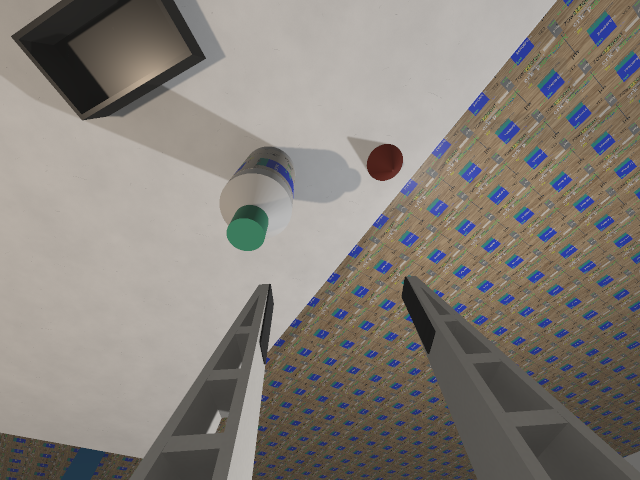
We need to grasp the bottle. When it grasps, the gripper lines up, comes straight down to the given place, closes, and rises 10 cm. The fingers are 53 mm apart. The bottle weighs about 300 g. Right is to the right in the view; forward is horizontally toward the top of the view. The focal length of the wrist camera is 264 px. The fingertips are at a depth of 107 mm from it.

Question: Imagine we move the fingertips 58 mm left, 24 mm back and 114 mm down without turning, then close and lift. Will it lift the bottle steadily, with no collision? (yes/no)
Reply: yes

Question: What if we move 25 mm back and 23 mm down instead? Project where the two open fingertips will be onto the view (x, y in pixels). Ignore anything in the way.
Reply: (281, 300) and (381, 295)

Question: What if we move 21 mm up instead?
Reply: (266, 335) and (422, 326)

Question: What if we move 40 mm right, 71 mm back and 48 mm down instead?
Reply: (345, 322) and (420, 318)

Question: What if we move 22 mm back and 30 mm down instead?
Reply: (281, 287) and (378, 282)

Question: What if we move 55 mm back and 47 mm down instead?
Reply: (287, 309) and (367, 305)

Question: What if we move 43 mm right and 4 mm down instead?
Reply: (376, 283) and (499, 277)

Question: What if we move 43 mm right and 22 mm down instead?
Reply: (367, 259) and (475, 254)

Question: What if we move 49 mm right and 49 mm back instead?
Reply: (378, 364) and (481, 357)
